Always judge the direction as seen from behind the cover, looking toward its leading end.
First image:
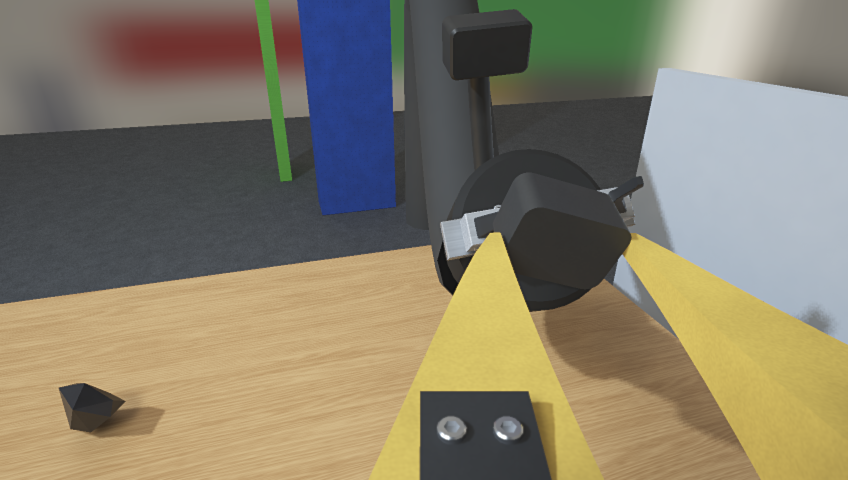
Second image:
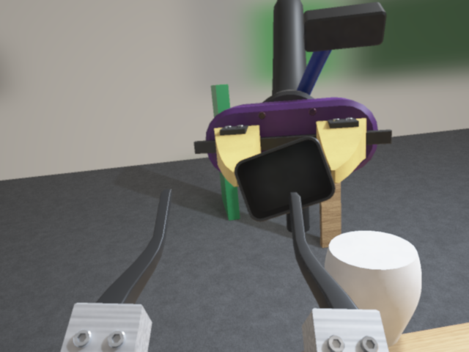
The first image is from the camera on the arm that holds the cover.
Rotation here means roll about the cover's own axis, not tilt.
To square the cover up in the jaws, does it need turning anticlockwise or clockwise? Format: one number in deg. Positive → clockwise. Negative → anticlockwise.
-17
